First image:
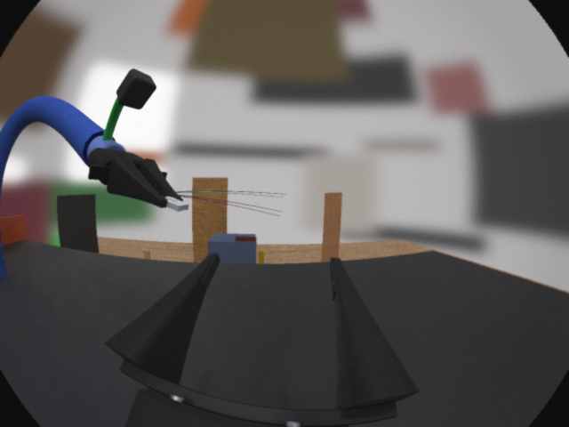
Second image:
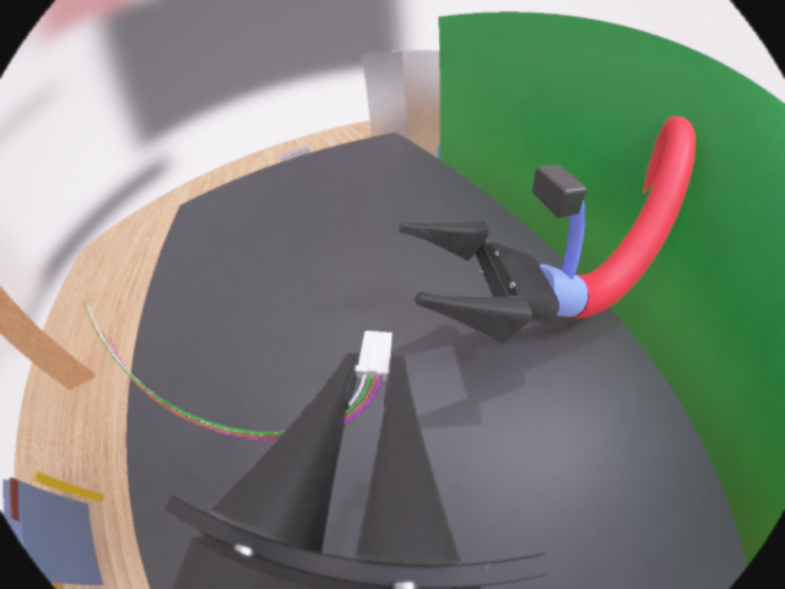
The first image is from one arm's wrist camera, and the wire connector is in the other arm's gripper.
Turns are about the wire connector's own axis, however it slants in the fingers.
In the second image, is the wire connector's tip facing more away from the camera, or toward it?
away

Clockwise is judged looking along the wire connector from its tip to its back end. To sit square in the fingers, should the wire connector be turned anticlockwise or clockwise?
clockwise

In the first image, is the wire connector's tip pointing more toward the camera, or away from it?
toward

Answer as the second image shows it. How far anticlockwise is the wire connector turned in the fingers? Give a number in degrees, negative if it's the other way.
-5.5
